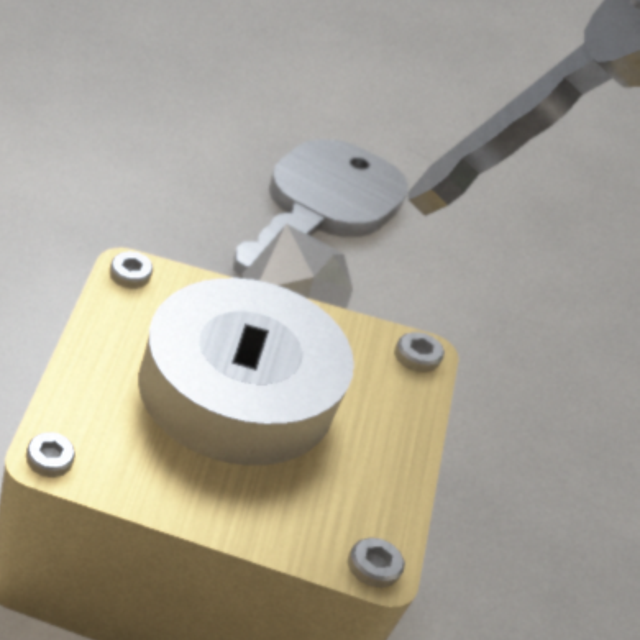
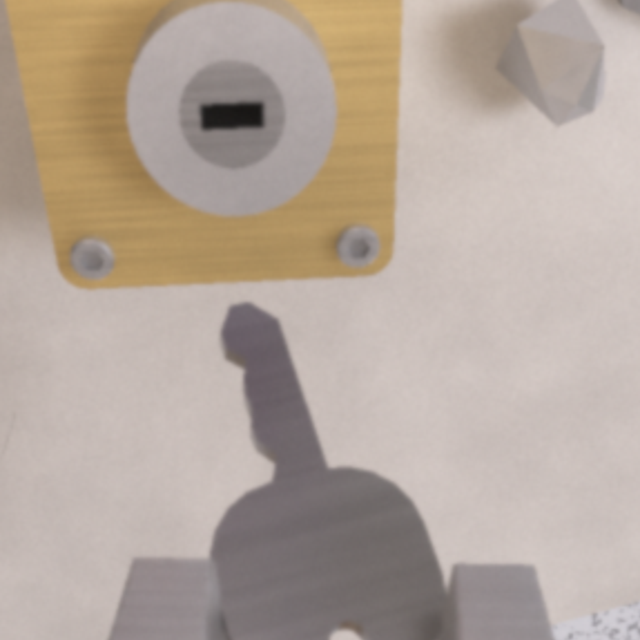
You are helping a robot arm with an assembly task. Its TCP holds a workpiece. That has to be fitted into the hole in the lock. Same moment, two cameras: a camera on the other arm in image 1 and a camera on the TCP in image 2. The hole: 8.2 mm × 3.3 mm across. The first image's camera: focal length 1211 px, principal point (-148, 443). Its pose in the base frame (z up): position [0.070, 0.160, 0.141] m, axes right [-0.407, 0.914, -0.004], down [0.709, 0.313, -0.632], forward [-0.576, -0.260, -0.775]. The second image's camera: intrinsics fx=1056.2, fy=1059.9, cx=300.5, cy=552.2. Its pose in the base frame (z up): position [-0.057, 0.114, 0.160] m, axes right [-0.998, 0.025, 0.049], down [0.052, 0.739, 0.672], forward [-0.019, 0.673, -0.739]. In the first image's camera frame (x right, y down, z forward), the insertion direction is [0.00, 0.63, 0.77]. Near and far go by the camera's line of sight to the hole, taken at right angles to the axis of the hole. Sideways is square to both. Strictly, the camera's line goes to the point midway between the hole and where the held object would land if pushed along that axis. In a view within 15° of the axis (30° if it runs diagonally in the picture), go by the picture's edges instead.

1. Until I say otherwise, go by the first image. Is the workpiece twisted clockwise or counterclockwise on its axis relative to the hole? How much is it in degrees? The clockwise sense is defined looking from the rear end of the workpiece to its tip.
clockwise, 1°
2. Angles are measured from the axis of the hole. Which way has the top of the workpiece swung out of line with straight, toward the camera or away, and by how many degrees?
Away from the camera, 18°
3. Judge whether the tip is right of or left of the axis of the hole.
right
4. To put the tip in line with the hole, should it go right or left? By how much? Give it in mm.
left, 11.7 mm
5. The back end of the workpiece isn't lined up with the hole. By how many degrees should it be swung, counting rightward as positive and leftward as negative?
-29°
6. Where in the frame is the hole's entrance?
(250, 347)
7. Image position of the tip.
(416, 204)
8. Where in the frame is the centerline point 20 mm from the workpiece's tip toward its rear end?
(581, 74)
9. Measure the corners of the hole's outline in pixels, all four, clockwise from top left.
(244, 323), (269, 330), (256, 371), (231, 363)
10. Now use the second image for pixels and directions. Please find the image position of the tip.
(238, 309)
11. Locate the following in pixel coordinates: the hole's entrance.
(232, 116)
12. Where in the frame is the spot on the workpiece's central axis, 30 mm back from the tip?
(316, 549)
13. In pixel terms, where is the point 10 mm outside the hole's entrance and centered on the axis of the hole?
(232, 146)
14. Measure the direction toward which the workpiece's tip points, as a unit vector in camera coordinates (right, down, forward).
[-0.29, -0.92, 0.27]
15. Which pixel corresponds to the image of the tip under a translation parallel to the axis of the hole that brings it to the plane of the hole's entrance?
(237, 204)
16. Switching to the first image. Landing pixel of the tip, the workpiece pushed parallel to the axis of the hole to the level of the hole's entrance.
(339, 373)
